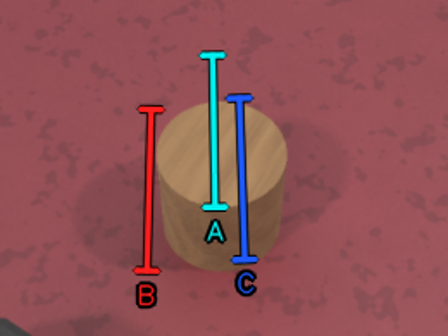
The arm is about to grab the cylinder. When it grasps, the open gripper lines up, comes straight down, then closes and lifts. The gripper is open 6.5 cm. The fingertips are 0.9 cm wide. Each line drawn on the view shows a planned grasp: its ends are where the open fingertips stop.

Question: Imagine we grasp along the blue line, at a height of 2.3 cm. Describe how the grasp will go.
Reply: It's held firmly, and lifts cleanly.
